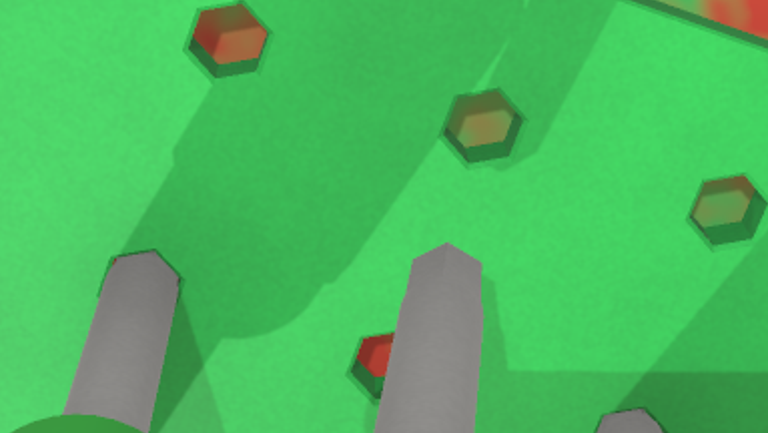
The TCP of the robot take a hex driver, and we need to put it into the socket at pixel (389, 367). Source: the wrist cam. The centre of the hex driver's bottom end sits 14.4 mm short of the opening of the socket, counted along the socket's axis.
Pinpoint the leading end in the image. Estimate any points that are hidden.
(447, 278)
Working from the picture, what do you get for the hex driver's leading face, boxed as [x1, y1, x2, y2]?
[417, 247, 477, 308]
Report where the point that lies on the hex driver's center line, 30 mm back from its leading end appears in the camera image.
(428, 404)
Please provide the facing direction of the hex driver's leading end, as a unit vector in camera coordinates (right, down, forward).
[0.09, -0.20, 0.98]
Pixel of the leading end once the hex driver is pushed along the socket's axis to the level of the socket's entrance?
(438, 226)
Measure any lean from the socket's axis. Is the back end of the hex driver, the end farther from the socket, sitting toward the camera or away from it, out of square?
Toward the camera
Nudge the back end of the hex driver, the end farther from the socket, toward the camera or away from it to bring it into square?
Away from it
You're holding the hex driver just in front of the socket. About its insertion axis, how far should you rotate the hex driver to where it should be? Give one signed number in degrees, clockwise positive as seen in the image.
+19°
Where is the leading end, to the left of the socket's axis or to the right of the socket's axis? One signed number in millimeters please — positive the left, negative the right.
-7
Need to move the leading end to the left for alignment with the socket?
yes
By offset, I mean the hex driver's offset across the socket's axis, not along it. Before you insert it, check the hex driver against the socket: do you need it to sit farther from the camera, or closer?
Farther
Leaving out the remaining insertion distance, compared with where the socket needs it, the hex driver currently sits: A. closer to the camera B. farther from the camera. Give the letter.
A
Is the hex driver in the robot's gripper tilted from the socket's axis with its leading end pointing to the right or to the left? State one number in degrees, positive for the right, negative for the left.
+7
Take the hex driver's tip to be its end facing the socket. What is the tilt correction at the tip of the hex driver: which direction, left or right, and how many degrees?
Left, 7°
